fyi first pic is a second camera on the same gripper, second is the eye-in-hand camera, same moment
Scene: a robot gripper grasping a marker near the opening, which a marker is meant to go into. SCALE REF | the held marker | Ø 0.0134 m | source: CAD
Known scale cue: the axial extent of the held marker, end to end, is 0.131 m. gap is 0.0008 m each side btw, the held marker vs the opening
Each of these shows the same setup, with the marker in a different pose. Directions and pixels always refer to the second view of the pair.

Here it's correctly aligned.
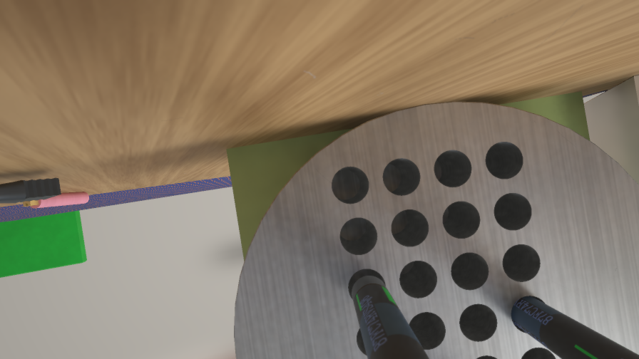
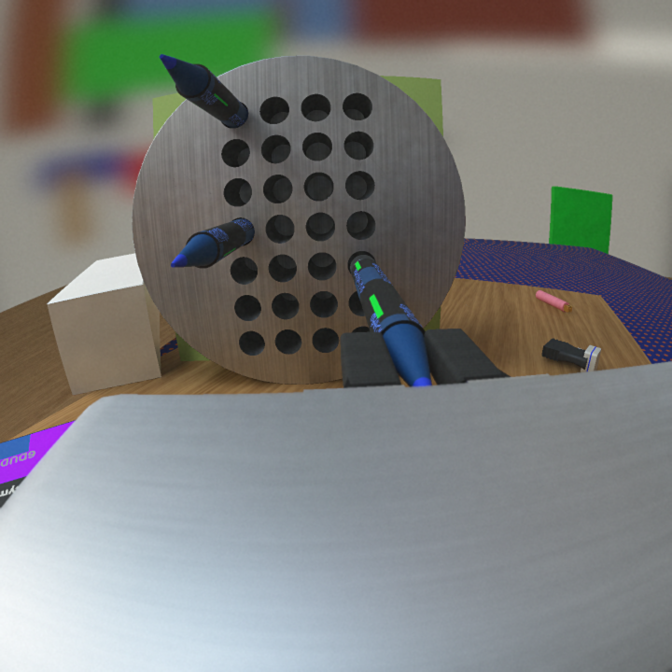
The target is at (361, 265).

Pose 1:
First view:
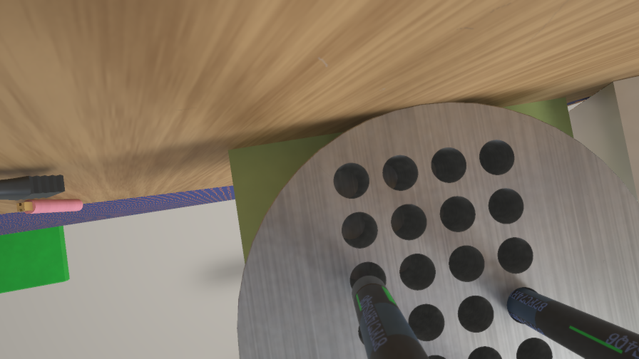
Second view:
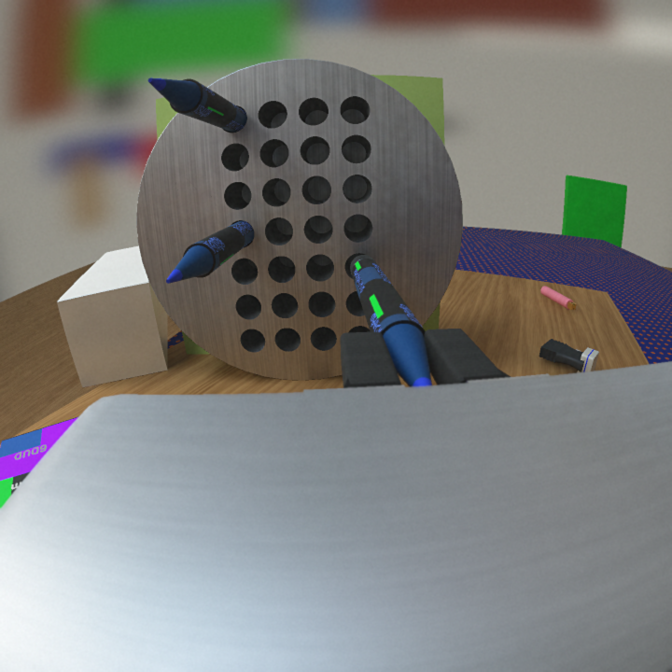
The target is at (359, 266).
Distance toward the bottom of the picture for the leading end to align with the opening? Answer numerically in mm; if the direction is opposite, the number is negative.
2.2
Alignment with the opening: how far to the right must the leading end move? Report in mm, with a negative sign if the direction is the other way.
-1.6

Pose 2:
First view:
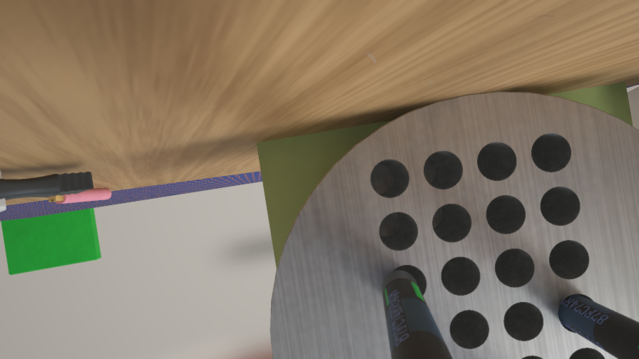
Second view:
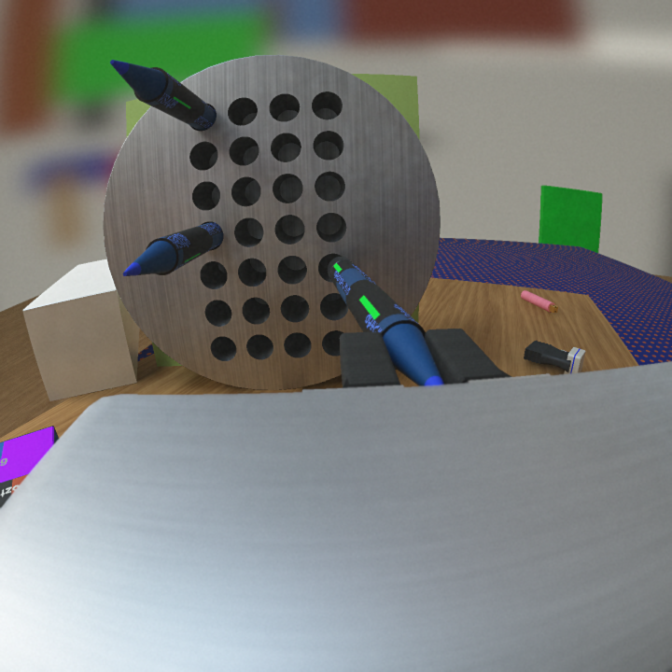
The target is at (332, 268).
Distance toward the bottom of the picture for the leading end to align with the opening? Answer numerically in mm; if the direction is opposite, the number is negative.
-0.1
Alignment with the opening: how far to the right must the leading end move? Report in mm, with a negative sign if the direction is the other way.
-3.6

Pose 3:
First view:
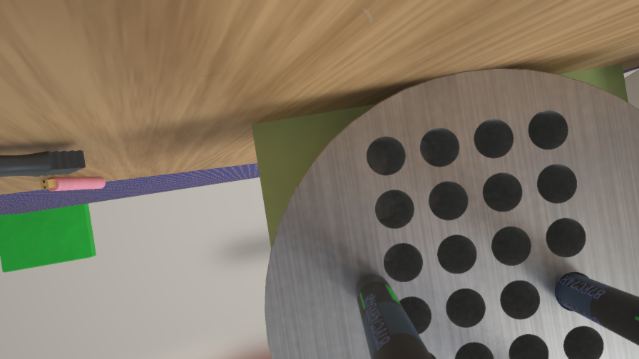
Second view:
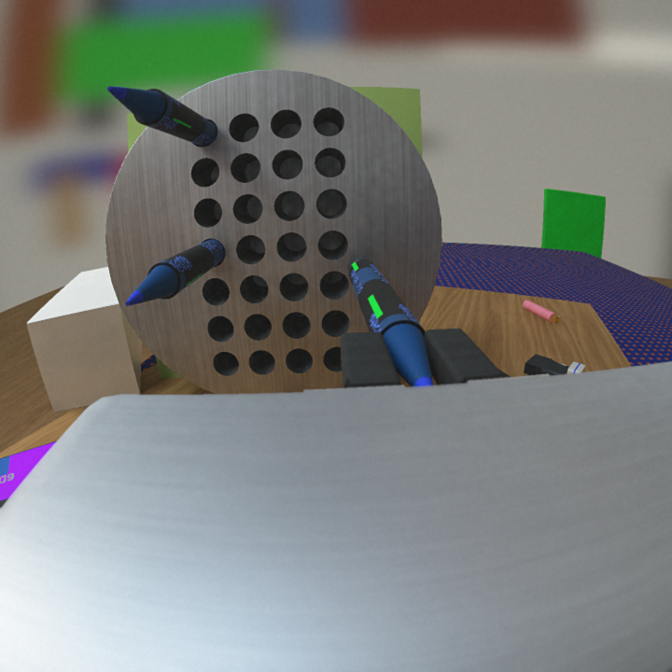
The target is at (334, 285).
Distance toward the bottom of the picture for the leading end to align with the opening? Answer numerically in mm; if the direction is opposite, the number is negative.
9.1
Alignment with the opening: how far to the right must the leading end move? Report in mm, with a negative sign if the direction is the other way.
-13.0

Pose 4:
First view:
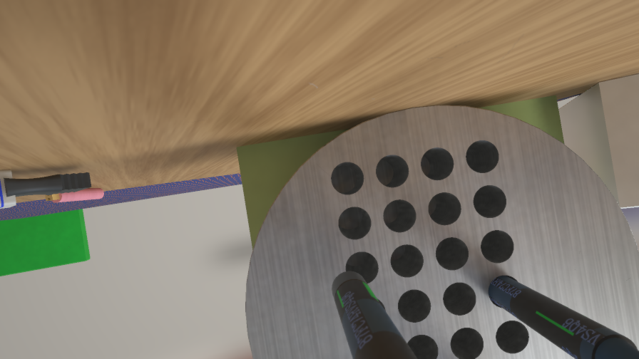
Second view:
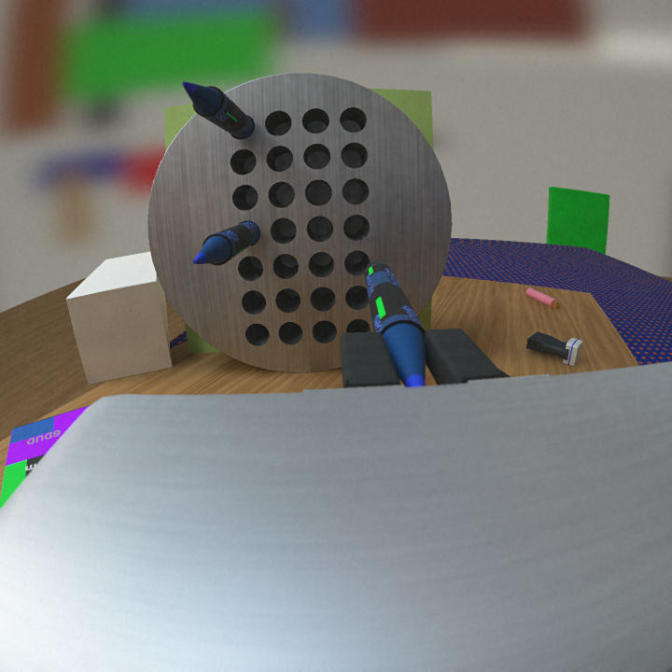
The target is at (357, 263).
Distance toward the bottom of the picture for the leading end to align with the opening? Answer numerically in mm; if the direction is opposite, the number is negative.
0.2
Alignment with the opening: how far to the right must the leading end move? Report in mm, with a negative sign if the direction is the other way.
-8.0
